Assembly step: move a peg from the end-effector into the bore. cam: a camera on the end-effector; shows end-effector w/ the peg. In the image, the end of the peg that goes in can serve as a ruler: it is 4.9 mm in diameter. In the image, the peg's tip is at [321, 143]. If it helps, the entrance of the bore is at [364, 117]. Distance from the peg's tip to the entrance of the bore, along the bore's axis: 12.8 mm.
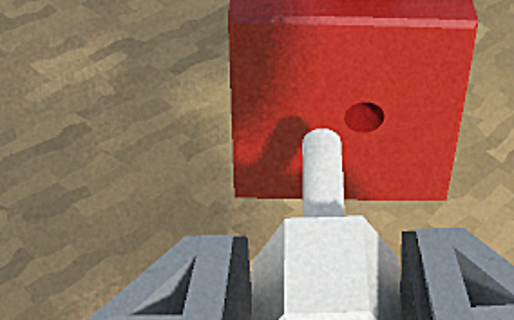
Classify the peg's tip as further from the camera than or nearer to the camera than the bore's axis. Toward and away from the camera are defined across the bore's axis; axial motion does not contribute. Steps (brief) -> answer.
Tip at [321, 143], bore at [364, 117]
Gap along the axis ≈ 12.8 mm
Pushed straight in, it lands at [320, 82]
Its miss has a component of 37.6 px nearer to the camera
Scale that way ≈ 5.51 px/mm
Offset = 37.6 / 5.51 = 6.8 mm
=> Nearer
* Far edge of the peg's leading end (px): [322, 157]
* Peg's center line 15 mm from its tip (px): [324, 229]
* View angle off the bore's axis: 40°
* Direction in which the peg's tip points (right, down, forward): [0.01, -0.62, 0.78]
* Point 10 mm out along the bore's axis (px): [368, 165]
